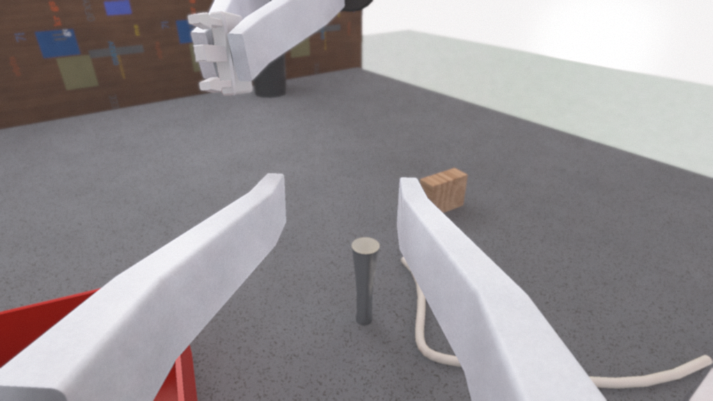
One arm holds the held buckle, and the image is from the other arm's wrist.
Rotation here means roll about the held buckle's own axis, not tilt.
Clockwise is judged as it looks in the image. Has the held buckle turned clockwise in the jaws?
No
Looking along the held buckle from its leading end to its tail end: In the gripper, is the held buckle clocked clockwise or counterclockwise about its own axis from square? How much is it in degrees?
Counterclockwise, 7°
